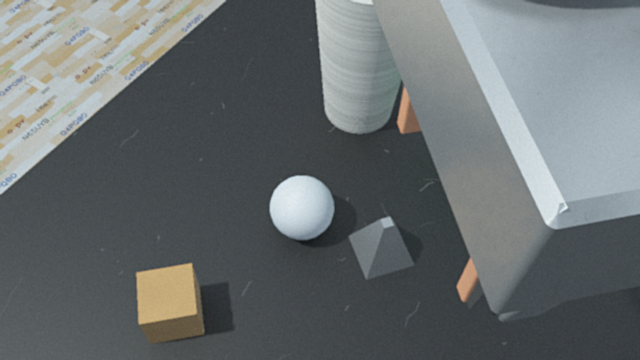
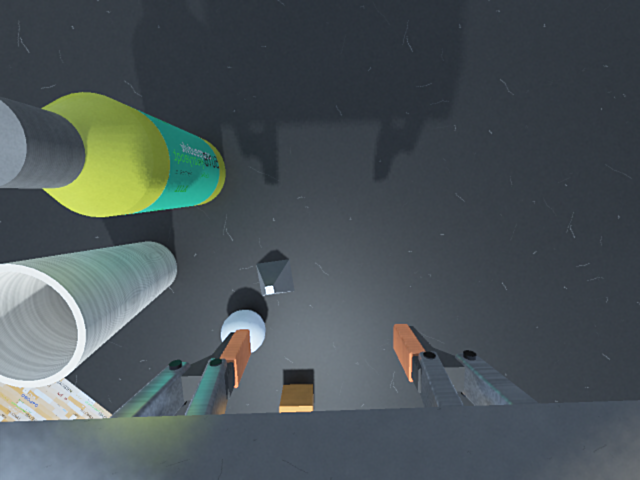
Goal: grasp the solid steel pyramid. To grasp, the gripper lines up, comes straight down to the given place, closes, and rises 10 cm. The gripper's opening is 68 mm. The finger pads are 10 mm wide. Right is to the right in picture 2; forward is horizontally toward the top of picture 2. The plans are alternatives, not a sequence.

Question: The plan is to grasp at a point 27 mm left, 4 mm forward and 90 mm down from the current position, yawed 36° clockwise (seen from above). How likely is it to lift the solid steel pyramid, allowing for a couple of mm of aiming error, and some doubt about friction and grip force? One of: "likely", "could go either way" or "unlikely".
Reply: unlikely

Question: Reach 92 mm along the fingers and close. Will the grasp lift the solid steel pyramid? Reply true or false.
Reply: false

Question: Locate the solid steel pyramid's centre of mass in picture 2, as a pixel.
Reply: (273, 281)

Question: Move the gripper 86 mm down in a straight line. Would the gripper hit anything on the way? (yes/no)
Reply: yes

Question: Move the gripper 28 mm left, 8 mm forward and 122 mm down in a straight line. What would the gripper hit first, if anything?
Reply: The table

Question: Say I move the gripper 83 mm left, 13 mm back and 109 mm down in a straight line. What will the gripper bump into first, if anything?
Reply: The cup
